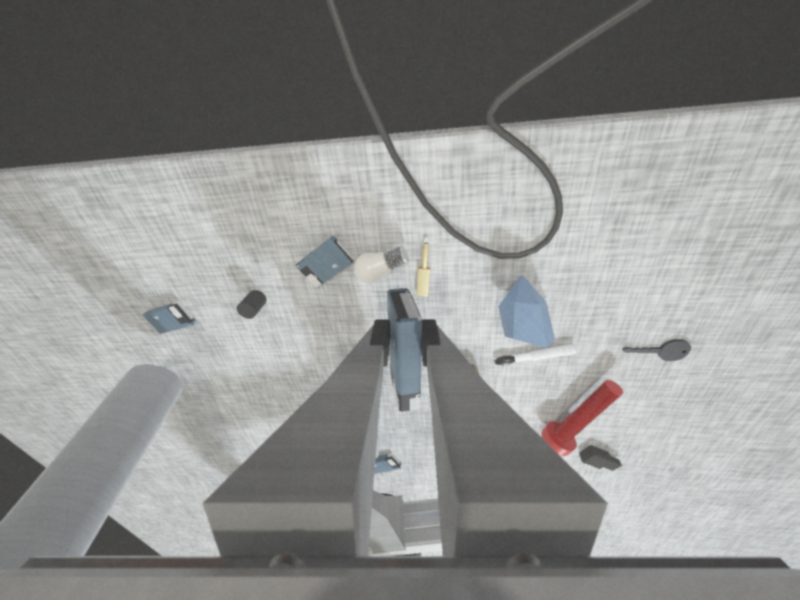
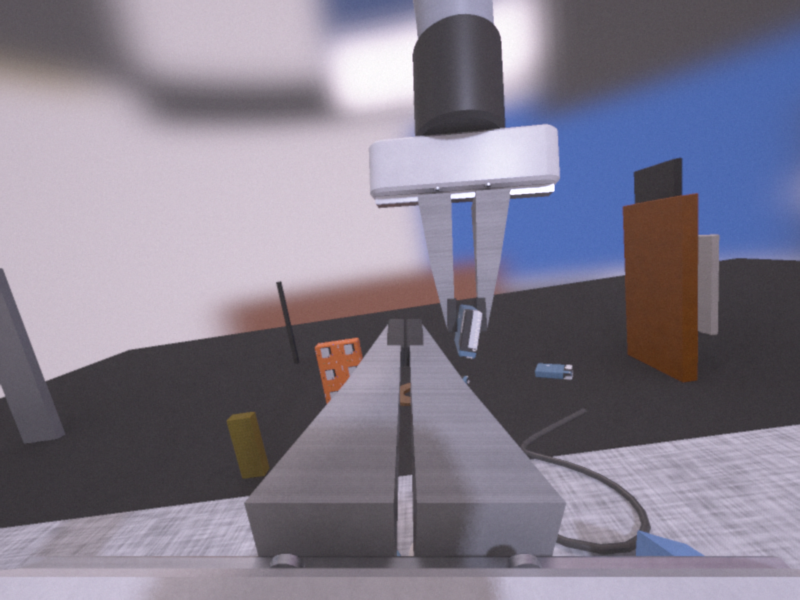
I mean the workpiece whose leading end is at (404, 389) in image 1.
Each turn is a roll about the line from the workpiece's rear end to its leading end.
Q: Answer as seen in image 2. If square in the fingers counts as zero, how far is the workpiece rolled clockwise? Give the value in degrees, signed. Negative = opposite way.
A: 10
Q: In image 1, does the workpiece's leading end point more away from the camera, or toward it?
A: away
